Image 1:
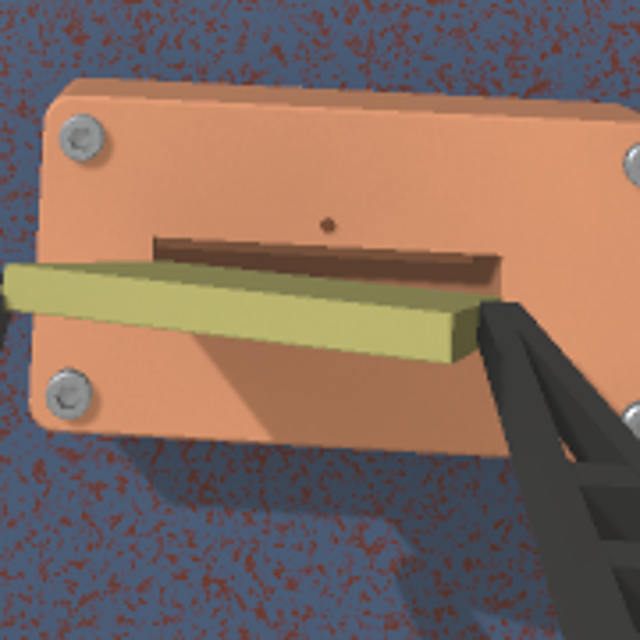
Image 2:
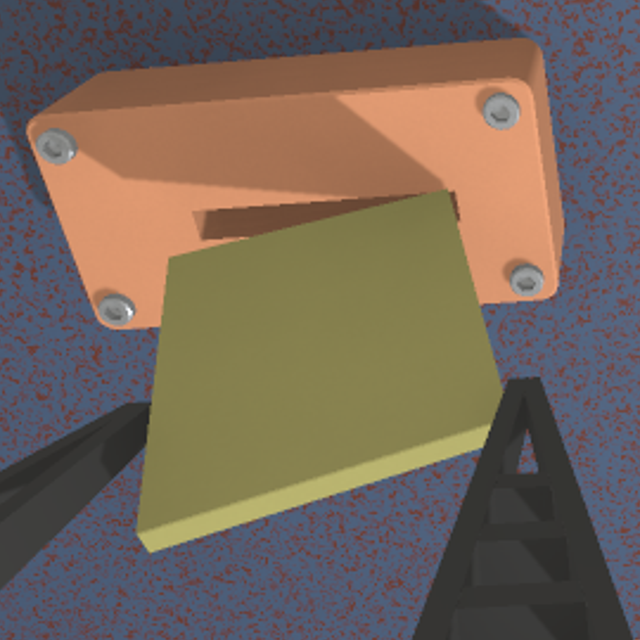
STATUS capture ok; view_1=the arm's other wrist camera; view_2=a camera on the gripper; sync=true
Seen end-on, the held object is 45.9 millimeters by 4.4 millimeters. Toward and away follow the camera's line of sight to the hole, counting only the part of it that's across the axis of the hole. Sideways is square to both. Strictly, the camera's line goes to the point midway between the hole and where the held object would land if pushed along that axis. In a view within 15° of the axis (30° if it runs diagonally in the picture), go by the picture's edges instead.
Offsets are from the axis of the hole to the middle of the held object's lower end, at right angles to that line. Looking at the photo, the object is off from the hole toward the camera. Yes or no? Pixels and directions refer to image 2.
Yes
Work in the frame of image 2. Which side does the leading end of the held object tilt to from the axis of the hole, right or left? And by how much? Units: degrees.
left, 22°
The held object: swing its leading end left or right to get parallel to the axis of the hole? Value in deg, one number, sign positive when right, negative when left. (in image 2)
22
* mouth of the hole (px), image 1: [326, 269]
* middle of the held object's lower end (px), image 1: [323, 295]
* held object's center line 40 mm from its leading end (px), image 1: [240, 307]
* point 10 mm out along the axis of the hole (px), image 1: [332, 289]
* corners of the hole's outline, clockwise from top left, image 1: [153, 237], [502, 255], [501, 301], [150, 283]
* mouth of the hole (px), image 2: [326, 216]
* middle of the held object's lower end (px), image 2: [316, 230]
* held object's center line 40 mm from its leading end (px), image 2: [331, 422]
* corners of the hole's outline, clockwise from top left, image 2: [191, 211], [455, 191], [460, 221], [200, 240]
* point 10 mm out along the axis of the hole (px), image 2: [308, 246]
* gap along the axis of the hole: 7.5 mm
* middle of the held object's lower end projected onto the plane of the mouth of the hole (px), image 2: [329, 208]
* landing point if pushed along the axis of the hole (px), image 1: [319, 280]
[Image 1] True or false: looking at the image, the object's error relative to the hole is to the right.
False
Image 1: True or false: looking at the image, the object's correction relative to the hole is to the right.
True
